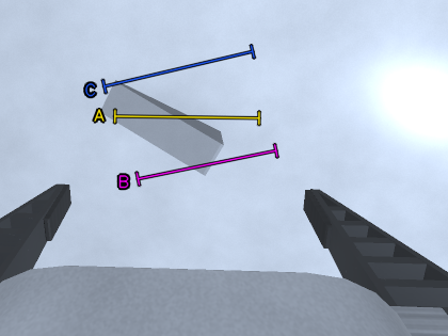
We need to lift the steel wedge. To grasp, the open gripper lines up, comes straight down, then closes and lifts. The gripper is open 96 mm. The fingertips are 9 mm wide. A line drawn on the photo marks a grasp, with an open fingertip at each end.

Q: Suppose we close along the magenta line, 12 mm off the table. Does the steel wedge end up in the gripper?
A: No
